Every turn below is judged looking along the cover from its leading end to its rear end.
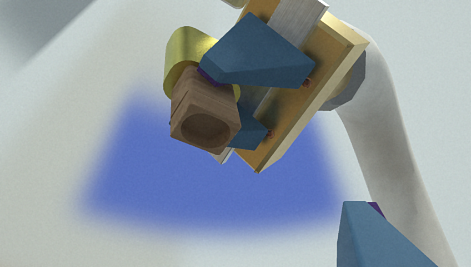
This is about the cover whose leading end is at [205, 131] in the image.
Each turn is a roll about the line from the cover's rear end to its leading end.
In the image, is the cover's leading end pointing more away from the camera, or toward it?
Toward
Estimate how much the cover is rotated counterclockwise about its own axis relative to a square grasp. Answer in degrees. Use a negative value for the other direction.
-4.3
